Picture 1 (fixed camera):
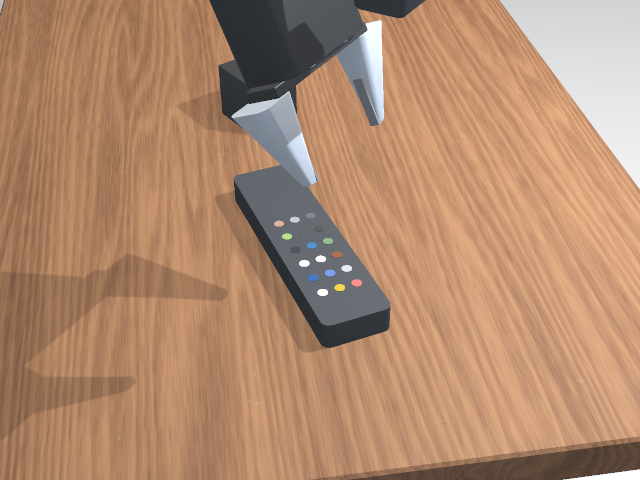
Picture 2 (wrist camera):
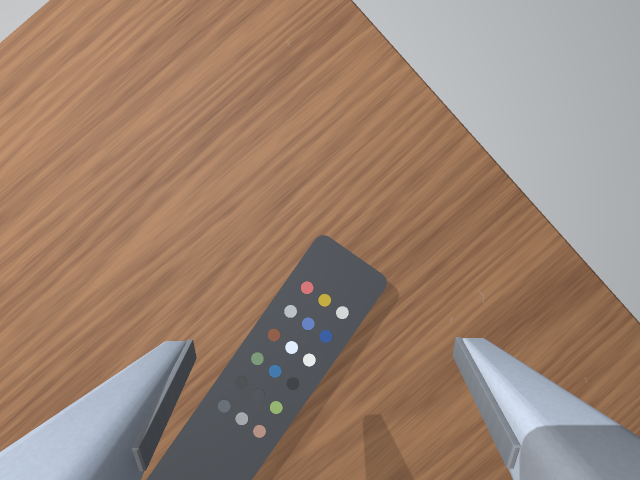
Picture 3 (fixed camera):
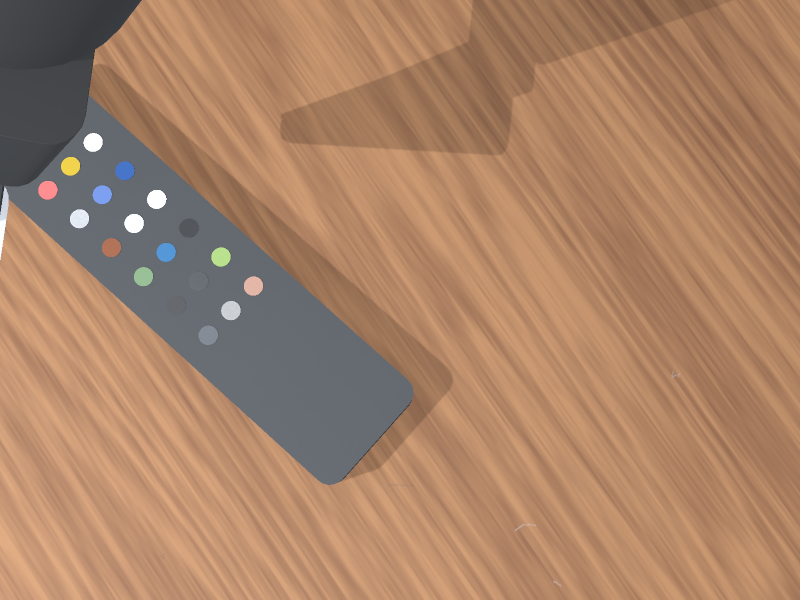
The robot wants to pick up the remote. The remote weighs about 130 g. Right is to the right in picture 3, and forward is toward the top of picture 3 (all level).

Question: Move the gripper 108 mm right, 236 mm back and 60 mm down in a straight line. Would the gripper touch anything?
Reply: No
